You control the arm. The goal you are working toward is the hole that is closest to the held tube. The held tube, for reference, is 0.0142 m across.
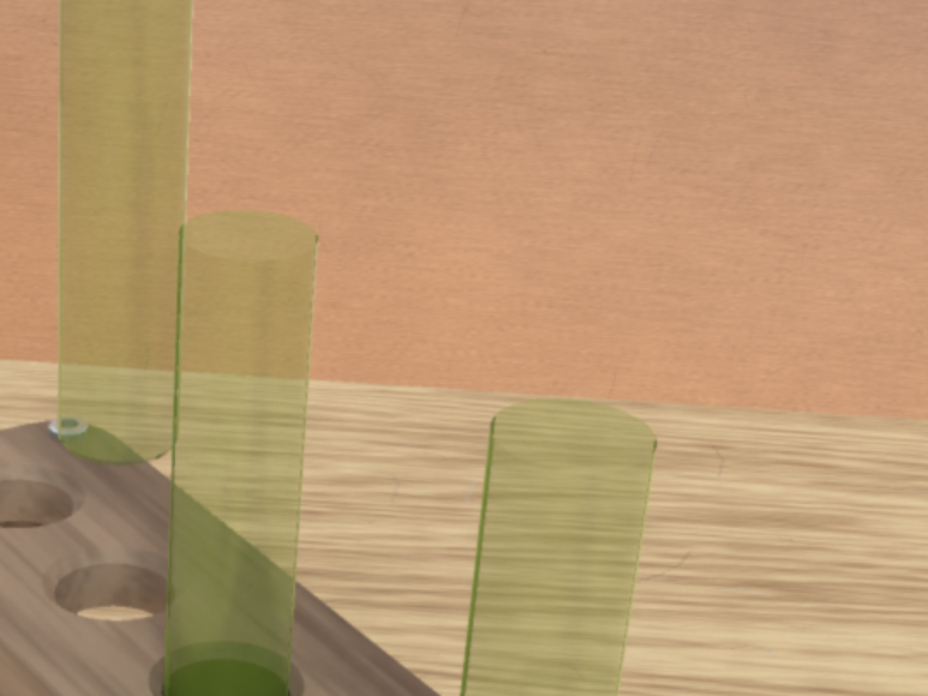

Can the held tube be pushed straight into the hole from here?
Yes. It's lined up and straight, so slide it straight in.
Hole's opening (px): [114, 582]
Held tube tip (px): [118, 441]
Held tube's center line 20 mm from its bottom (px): [121, 283]
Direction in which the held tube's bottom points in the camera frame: [-0.05, 0.87, 0.49]
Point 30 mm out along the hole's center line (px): [119, 358]
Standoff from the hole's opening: 19 mm
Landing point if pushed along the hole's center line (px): [115, 583]
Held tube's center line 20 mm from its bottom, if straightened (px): [121, 283]
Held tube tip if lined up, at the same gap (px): [117, 440]
